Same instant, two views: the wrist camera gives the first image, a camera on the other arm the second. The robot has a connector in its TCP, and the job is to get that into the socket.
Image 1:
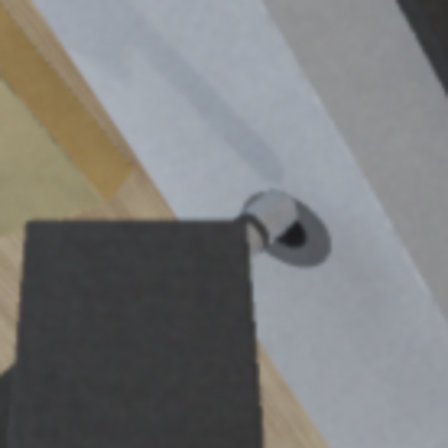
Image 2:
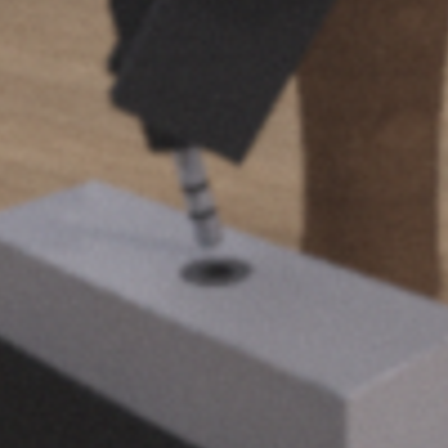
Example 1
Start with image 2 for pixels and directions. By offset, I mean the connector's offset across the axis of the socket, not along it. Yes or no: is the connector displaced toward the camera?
No
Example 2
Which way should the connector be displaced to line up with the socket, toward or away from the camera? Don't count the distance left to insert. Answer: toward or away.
toward
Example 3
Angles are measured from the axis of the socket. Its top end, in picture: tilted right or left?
left
